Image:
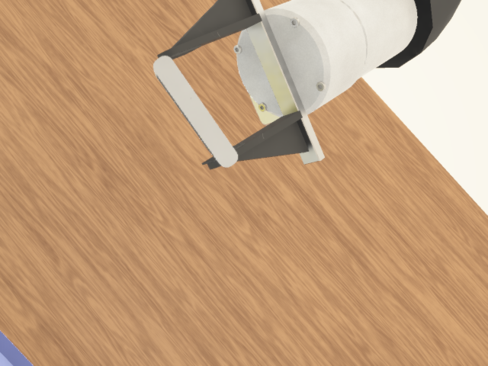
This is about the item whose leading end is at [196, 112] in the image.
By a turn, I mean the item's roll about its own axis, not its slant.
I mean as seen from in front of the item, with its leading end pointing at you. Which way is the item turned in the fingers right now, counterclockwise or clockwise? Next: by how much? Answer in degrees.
counterclockwise, 11°

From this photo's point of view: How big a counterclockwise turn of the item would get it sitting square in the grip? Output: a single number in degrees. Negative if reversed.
-11
